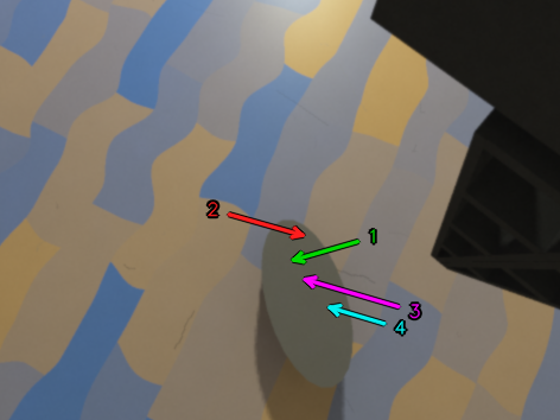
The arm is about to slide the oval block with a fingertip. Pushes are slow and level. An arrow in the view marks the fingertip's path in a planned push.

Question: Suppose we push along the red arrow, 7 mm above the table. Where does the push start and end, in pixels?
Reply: From [229, 214] to [302, 235]

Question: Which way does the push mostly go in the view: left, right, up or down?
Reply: right

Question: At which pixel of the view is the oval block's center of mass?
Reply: [304, 298]

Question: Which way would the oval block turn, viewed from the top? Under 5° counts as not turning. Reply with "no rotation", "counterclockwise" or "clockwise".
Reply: clockwise
